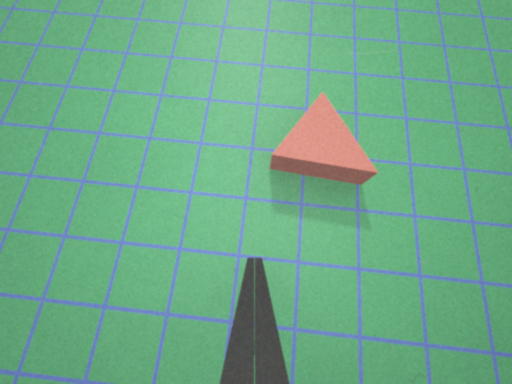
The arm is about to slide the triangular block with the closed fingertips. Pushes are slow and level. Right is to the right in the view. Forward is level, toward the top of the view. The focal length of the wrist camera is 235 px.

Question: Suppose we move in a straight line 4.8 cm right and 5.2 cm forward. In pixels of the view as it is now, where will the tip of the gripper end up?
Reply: (343, 165)

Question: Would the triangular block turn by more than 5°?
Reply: Yes

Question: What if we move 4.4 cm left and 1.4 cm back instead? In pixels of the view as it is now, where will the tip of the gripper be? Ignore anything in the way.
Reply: (159, 296)

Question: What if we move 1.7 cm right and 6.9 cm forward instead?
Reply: (285, 136)

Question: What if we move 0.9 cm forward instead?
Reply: (254, 245)
